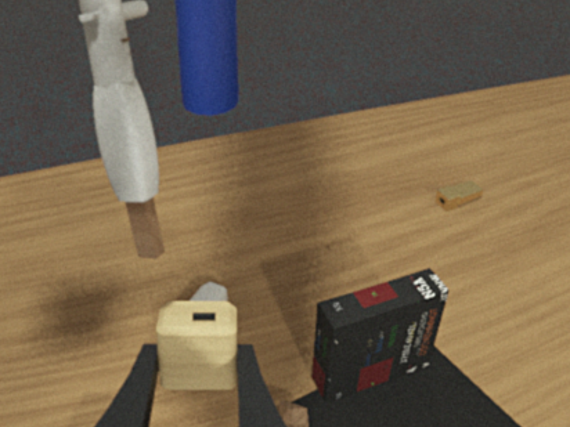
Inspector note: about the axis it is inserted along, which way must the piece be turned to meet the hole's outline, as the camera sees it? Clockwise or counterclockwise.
counterclockwise
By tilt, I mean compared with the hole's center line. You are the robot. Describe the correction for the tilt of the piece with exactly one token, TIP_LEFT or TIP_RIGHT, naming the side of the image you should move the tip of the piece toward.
TIP_LEFT
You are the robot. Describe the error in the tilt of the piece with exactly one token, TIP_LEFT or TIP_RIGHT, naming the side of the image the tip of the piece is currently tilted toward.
TIP_RIGHT
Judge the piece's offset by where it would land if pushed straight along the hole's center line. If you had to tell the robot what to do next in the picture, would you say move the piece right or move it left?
I'd say move it right.
